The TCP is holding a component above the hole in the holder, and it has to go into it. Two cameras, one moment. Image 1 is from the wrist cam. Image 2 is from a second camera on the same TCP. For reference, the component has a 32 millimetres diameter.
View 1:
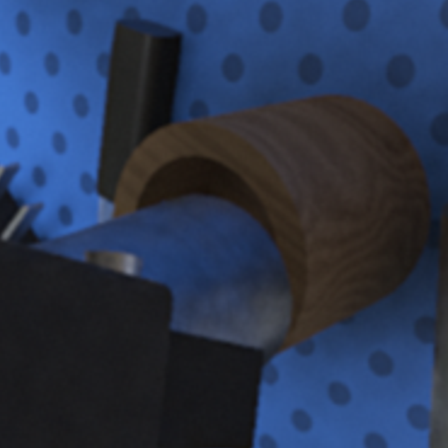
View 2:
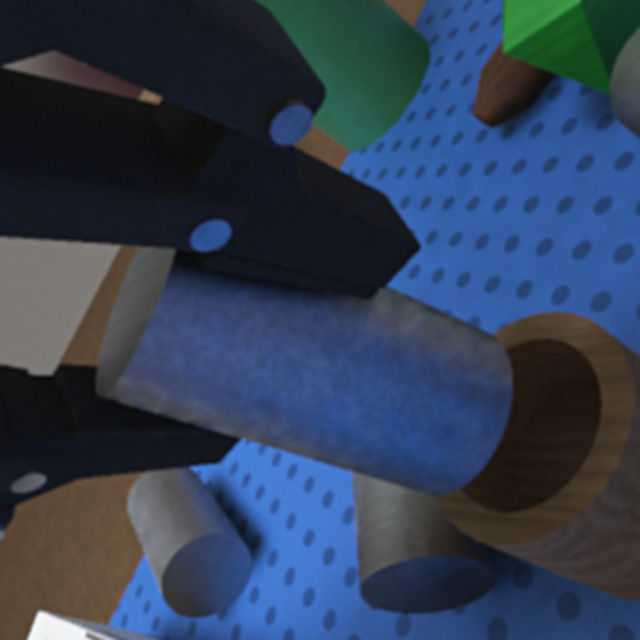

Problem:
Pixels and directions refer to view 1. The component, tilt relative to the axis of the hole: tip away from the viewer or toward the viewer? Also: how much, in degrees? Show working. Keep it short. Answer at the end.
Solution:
If it were straight, the component would be seen about 43° from end-on
It's seen about 36° from end-on
Its rear end leans 43 - 36 = 7° toward the viewer, so its tip points away from the viewer
Answer: away, 7 degrees

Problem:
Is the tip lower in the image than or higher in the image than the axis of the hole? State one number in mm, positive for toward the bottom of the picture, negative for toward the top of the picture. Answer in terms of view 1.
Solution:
6.5

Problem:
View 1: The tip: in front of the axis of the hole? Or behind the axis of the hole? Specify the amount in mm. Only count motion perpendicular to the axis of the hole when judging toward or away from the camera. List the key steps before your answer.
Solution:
View 1: tip at [205, 291], hole at [201, 252]
View 2: tip at [449, 409], hole at [518, 422]
Let g be the gap along the axis, d the offset away from view 1's camera, and s the offset downward in view 1
s ≈ 6.5 mm
In view 1 it looks 1.5 mm out along the axis: 0.68 g + 0.73 d - 0.02 s = 1.5
In view 2 it looks 4.3 mm across the axis (down is positive): -0.97 d - 0.24 s = 4.3
Solving: g = 8.9 mm, d = -6.0 mm
Answer: in front, 6.0 mm

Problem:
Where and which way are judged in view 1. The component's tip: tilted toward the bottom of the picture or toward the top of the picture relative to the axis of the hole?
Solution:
up
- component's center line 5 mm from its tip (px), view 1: [188, 299]
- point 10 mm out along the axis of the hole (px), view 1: [163, 265]
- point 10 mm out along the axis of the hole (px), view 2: [483, 401]
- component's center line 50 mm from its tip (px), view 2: [200, 315]
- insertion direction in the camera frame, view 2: [0.74, 0.41, 0.53]
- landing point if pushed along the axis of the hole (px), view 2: [481, 426]
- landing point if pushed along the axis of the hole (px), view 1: [238, 278]

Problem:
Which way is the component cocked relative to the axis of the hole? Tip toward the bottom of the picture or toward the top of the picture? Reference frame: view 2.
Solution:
up
